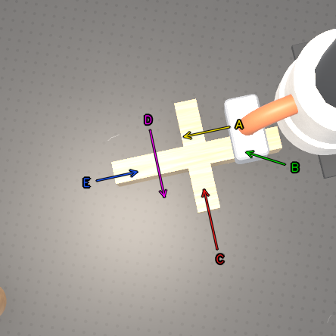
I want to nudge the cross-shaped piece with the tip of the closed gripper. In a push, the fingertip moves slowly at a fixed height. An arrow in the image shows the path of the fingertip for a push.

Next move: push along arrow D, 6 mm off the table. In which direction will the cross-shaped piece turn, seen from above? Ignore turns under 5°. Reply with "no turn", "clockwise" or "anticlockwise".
anticlockwise

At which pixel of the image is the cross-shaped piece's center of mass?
(197, 157)

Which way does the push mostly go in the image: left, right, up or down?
down
